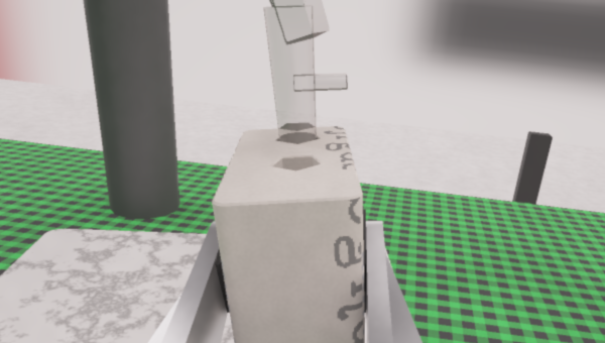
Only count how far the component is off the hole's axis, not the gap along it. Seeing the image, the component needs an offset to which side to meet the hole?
The left
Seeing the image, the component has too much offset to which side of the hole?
The right
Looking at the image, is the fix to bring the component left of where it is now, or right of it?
The fix is to bring it left.
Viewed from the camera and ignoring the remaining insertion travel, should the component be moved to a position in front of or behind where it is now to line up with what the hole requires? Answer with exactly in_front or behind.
behind
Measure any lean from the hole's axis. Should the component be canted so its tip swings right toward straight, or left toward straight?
Left
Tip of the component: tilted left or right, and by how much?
Right by 14°
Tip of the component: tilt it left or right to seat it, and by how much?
Left by 14°
